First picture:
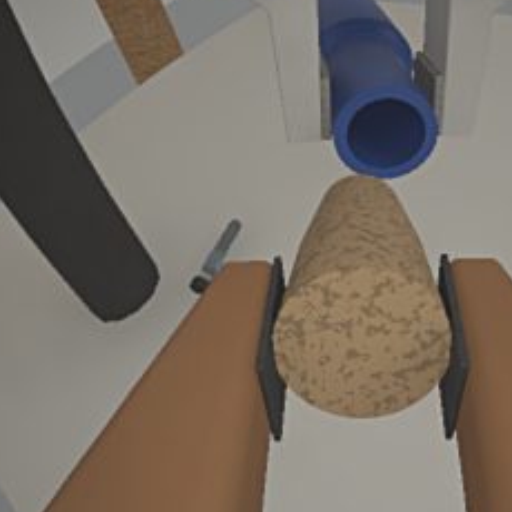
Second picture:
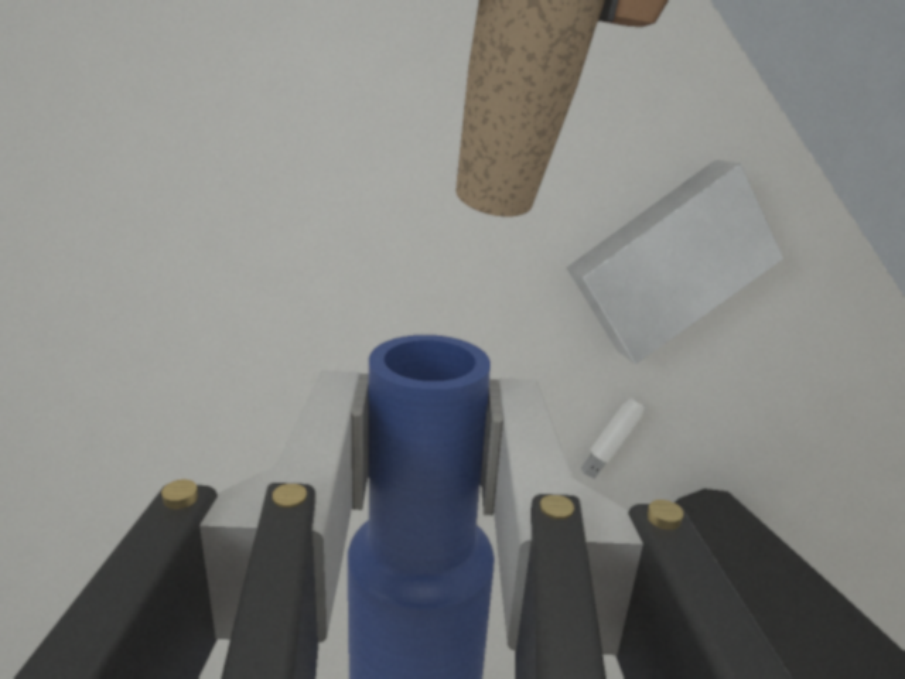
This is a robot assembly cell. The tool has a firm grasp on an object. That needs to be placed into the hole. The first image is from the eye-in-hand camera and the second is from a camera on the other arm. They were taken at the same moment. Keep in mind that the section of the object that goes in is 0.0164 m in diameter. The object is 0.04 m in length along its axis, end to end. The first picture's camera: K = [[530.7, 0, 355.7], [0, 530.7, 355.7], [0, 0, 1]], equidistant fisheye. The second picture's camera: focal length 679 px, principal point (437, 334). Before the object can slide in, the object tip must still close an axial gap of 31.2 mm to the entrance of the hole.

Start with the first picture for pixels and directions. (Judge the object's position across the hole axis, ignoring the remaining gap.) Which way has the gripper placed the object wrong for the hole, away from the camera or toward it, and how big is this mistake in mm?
Toward the camera, 4 mm.
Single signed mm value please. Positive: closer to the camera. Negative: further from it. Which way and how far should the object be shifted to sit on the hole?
-4
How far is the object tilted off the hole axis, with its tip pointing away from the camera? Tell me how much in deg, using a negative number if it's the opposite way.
+16.3
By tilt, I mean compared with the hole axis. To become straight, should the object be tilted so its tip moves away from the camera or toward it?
It should be tilted so its tip moves toward the camera.
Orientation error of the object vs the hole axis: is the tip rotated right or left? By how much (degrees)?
Right, 2.3°
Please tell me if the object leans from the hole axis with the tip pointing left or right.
Right
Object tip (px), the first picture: (360, 212)
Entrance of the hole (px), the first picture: (386, 134)
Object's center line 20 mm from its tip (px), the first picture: (361, 262)
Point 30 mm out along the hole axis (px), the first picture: (415, 210)
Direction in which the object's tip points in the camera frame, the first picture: [0.00, -0.56, 0.83]
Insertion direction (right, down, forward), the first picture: [-0.12, -0.75, 0.65]
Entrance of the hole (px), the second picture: (429, 359)
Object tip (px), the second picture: (494, 196)
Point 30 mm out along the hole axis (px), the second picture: (437, 199)
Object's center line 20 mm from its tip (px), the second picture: (522, 75)
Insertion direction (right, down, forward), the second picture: [-0.04, 0.91, 0.41]
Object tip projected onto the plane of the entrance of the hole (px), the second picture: (481, 364)
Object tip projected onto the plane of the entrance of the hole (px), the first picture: (341, 132)
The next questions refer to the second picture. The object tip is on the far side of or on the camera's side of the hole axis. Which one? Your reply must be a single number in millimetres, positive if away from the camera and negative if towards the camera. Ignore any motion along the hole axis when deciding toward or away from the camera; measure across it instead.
-1
